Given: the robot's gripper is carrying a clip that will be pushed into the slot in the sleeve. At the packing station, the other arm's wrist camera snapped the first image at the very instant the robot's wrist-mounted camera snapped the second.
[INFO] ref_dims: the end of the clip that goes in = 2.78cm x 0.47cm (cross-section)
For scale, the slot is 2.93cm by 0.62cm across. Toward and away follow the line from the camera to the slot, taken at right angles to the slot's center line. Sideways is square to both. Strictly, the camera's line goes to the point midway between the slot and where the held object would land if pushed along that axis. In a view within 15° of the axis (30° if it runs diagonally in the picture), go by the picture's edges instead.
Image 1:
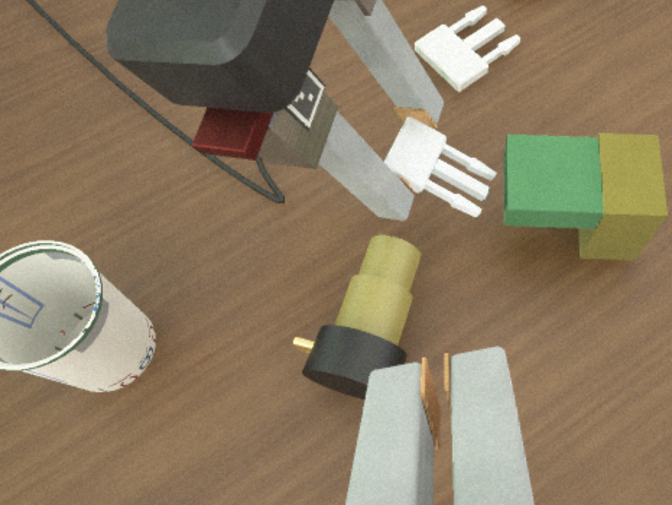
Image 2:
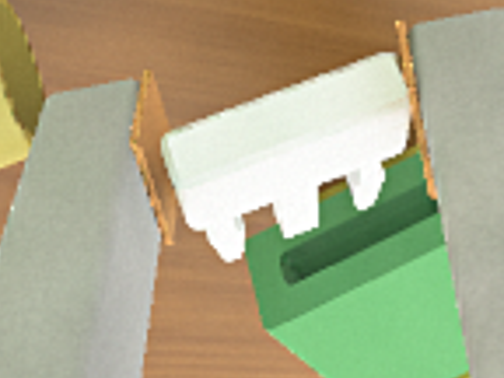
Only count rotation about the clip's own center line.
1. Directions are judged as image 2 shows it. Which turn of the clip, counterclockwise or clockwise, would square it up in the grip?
Clockwise
